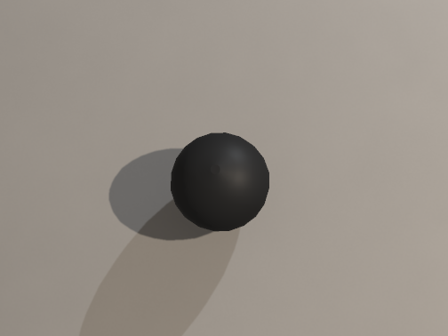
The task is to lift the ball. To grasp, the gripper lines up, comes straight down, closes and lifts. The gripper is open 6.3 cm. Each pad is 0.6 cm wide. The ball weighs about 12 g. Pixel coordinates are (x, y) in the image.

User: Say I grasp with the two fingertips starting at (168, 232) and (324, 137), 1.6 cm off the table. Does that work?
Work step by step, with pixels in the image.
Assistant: Way in: clear.
The fingers overlap it by 1.7 cm from their tips.
Width at the pads: 3.3 cm
Once gripped, the pads press on it about 10° from head-on.
Weight: about 12 g
Center of mass: (220, 182), 0.6 cm horizontally from the middle of where it's gripped
The pads can hold that.
Answer: Yes.
